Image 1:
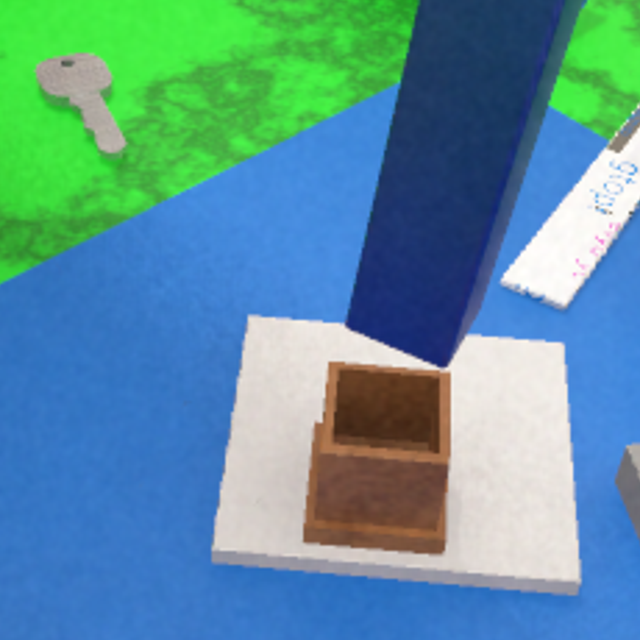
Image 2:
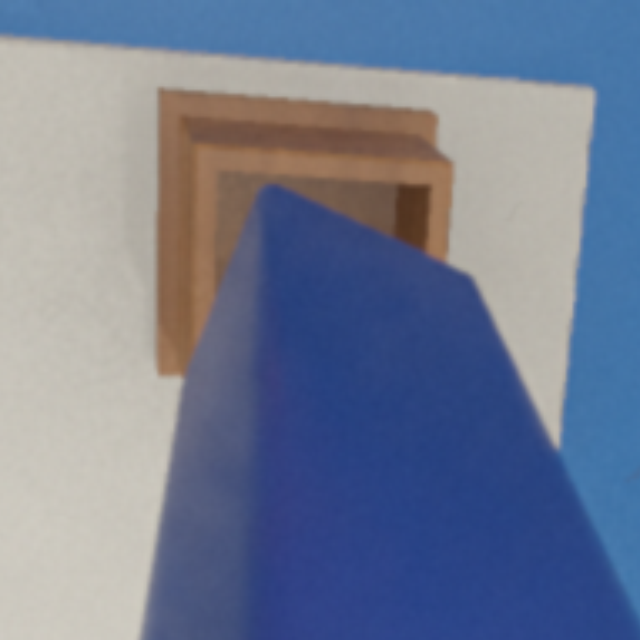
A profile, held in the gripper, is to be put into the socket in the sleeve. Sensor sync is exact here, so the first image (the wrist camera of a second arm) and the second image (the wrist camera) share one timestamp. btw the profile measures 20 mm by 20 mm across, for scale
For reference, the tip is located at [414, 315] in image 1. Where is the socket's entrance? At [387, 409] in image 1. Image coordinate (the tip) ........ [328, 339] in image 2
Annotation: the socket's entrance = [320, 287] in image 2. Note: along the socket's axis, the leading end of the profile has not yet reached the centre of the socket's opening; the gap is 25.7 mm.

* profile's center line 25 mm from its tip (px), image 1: [445, 205]
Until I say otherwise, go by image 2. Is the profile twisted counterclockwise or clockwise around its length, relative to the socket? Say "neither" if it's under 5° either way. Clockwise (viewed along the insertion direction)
clockwise
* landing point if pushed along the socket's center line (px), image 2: [295, 280]
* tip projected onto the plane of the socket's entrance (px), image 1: [400, 412]
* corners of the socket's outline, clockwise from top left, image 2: [216, 169], [431, 185], [417, 396], [212, 387]
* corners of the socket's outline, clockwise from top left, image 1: [338, 368], [440, 377], [439, 453], [331, 443]
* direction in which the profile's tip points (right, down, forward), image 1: [-0.15, 0.64, 0.75]
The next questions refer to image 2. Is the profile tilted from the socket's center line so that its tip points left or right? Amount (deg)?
5.7° right
